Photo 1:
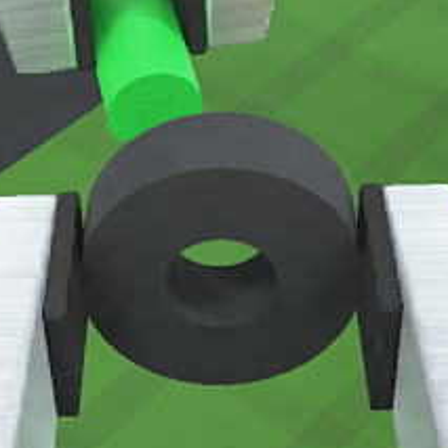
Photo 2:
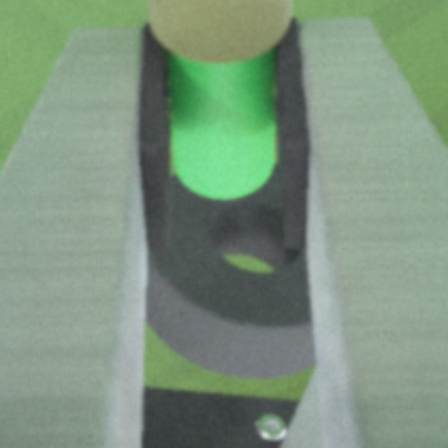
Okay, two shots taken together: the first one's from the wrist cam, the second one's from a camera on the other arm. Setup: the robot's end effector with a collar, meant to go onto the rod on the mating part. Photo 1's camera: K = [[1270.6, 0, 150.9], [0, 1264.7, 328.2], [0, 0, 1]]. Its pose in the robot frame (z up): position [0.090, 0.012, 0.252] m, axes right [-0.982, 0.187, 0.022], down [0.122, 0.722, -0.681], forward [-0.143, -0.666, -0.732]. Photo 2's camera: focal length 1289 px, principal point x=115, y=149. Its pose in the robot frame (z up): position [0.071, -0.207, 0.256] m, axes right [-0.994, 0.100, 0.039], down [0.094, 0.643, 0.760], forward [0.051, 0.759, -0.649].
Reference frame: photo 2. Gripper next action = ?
Swing the collar's rear end 11° right and 8° to the far side, pivoting on its leading end. Shift the collar 3.6 mm left and 1.5 mm to the near side. Then guide it straight on.
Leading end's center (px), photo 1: x=219, y=224
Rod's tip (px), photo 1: x=155, y=112
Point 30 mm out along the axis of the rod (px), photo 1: x=209, y=312
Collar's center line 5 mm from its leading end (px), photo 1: x=220, y=254
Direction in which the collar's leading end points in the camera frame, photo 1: [0.03, -0.67, 0.74]
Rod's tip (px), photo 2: x=223, y=158
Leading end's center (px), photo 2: x=256, y=236
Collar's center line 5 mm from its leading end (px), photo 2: x=248, y=263
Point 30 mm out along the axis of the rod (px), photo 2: x=227, y=303
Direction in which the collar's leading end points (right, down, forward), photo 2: [0.11, -0.71, -0.69]
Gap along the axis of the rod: 17.3 mm
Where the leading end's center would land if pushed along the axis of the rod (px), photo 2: x=256, y=147
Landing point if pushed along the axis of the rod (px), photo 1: x=187, y=117
